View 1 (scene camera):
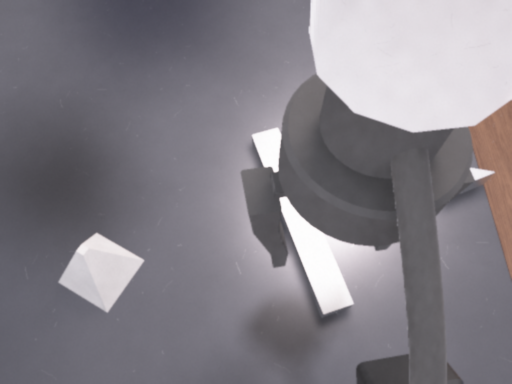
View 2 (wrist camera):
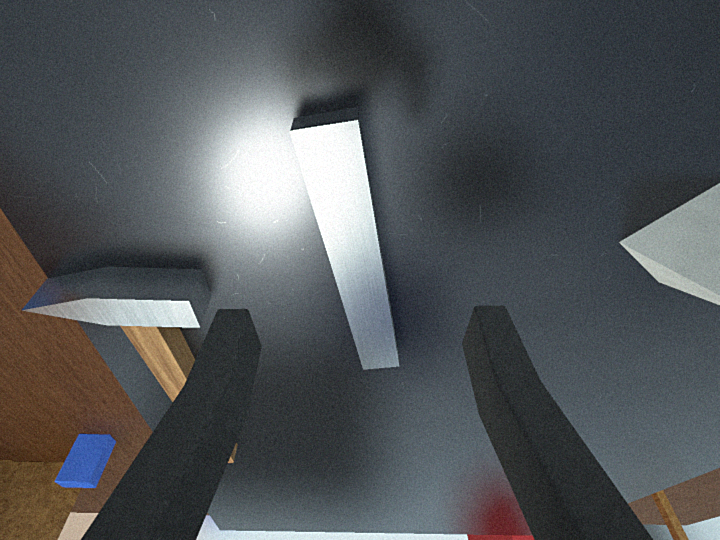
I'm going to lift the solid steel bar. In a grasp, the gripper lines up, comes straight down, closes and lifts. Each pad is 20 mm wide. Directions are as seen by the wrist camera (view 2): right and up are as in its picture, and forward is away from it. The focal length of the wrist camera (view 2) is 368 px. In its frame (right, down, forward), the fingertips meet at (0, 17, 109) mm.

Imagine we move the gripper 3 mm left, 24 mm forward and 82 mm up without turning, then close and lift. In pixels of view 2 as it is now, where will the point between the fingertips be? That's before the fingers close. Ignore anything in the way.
(352, 92)

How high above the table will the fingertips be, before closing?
9 mm

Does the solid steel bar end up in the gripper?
No

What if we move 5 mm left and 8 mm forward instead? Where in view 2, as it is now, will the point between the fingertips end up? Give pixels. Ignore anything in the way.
(346, 324)

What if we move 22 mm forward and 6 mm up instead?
(361, 300)
